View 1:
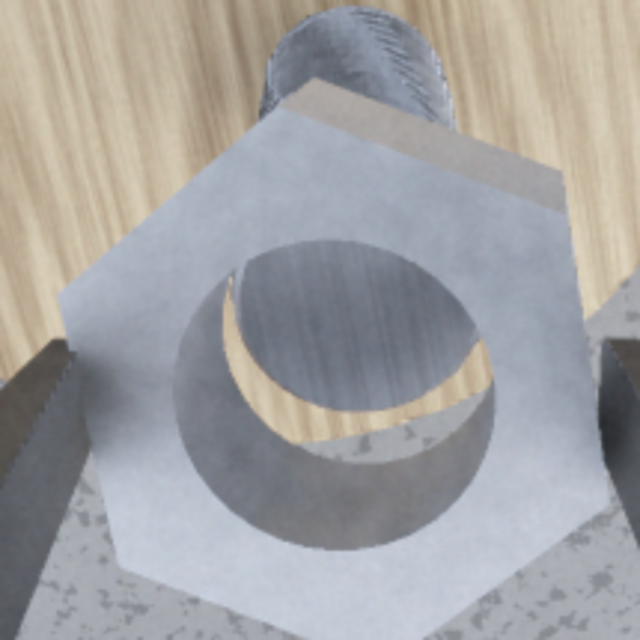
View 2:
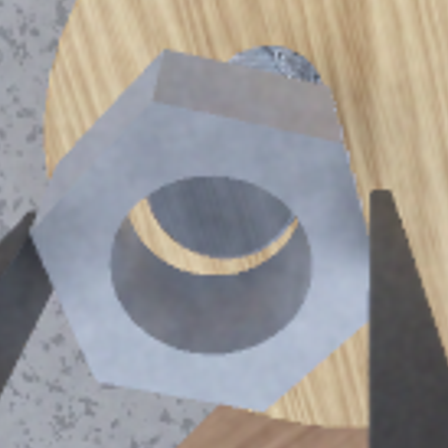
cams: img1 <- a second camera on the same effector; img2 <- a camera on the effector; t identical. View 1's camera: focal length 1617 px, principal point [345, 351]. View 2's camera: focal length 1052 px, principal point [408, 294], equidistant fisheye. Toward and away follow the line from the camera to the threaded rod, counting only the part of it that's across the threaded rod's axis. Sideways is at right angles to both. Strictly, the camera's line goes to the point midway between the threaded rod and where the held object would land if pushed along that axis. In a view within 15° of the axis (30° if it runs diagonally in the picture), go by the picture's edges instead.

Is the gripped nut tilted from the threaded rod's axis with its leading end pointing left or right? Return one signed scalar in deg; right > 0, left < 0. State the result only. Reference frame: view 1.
+6
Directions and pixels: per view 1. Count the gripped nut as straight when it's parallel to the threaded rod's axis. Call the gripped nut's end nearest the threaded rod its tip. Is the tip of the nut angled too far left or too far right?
Too far right
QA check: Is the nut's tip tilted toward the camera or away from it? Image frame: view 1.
The tip is tilted 10° away from the camera.
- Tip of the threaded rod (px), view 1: [359, 303]
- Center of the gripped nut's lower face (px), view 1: [360, 330]
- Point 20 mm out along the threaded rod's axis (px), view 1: [361, 405]
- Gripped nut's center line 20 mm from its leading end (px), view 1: [333, 397]
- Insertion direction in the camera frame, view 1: [0.00, -0.43, 0.90]
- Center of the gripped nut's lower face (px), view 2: [214, 197]
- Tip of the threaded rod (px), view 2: [221, 184]
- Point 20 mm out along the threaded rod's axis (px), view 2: [198, 225]
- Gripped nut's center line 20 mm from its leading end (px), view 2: [211, 267]
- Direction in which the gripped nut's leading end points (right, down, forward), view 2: [-0.14, -0.50, 0.85]
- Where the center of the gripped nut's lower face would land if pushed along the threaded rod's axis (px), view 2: [221, 185]
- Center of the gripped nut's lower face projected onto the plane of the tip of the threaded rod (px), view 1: [360, 301]
